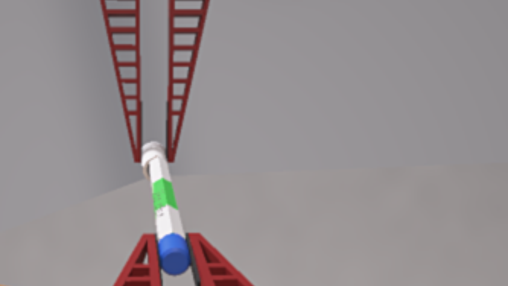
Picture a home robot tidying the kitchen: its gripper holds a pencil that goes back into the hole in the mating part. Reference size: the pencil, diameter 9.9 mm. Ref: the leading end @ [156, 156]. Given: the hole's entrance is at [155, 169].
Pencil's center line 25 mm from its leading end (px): [158, 168]

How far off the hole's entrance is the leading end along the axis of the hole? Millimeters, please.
Hard to tell at this size: about 0 to 28 mm. A closer look would settle it.
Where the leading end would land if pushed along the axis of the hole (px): [155, 153]
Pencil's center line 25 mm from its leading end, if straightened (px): [158, 168]

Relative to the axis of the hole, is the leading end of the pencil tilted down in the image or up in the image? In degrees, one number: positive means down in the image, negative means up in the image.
0

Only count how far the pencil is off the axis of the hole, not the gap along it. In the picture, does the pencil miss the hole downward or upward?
It misses upward in the picture.

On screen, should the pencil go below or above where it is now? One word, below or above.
below
